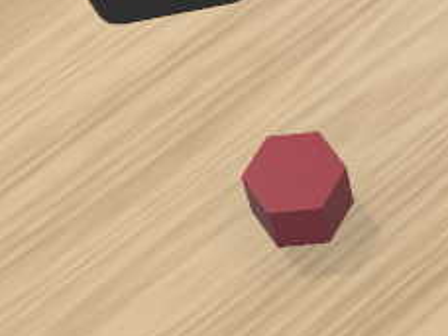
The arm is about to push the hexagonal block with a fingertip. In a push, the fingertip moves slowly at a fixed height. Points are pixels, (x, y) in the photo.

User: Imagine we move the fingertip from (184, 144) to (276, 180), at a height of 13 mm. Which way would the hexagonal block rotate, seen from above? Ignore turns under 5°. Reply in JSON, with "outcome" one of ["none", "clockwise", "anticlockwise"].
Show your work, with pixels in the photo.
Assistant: In the photo, it goes mostly right.
The center of mass is at (298, 189).
The push's line passes through the center of mass.
Pushing right, through the center of mass, slides it with almost no turn.
Answer: {"outcome": "none"}
